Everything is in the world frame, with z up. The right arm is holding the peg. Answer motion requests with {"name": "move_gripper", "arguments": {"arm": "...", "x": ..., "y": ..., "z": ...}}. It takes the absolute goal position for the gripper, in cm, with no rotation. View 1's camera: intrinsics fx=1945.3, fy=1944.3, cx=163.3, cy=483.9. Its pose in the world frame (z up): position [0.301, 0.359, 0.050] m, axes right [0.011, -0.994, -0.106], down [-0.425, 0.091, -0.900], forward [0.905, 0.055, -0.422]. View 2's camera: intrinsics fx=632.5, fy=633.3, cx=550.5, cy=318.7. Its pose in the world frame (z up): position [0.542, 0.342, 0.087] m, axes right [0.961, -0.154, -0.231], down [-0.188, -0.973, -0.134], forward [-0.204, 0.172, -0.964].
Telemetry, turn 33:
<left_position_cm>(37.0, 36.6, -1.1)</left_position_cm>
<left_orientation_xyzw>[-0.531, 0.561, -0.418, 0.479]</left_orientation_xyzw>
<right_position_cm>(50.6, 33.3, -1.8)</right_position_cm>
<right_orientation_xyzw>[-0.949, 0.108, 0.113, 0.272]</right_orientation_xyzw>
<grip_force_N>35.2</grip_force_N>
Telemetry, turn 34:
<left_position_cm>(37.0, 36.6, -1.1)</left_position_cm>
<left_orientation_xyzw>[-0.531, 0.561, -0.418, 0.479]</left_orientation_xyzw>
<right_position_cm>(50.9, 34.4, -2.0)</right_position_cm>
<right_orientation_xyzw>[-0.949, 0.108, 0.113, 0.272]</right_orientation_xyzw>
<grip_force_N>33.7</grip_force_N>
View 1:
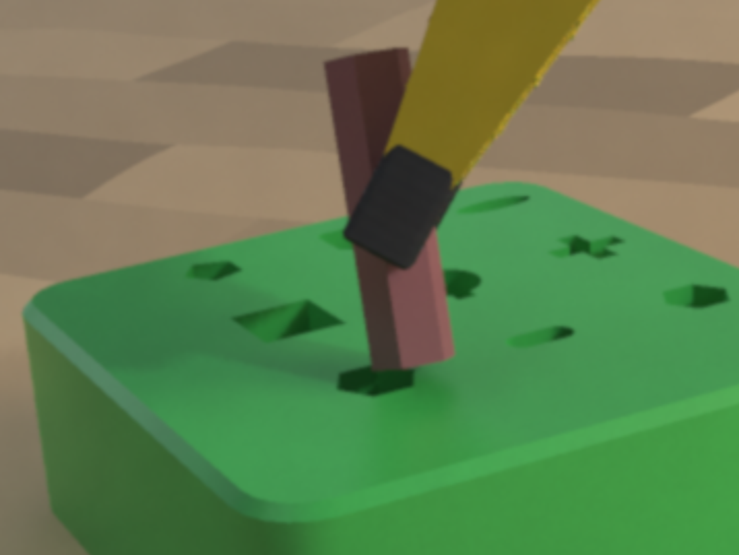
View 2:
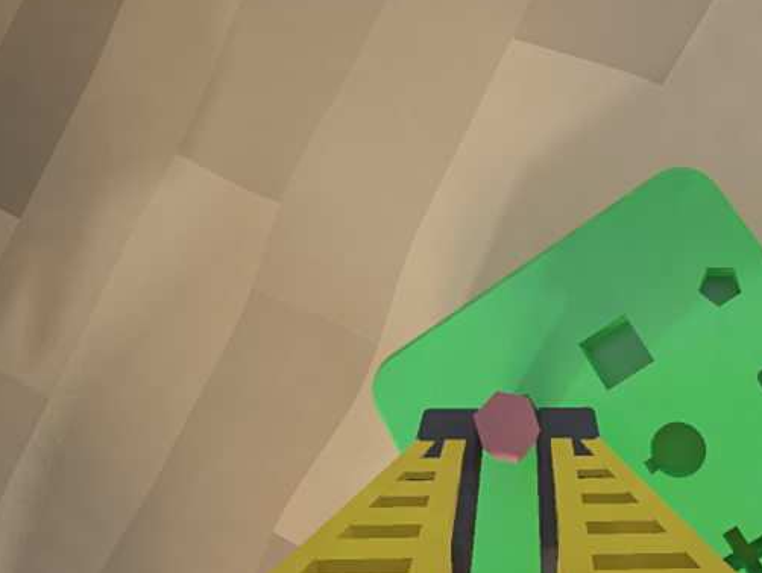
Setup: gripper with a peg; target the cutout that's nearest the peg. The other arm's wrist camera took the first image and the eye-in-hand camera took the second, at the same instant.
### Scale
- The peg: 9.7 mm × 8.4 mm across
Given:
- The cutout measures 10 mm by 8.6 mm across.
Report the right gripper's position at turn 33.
(50.6, 33.3, -1.8)
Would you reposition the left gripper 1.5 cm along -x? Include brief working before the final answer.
Now at (37.0, 36.6, -1.1)
Move by (-1.5, 0.0, 0.0)
x: 37.0 - 1.5 = 35.5
y: 36.6 + 0.0 = 36.6
z: -1.1 + 0.0 = -1.1
=> {"name": "move_gripper", "arguments": {"arm": "left", "x": 35.5, "y": 36.6, "z": -1.1}}
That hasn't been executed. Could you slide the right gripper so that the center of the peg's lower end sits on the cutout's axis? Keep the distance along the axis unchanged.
{"name": "move_gripper", "arguments": {"arm": "right", "x": 51.0, "y": 34.8, "z": -2.0}}
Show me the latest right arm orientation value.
[-0.949, 0.108, 0.113, 0.272]
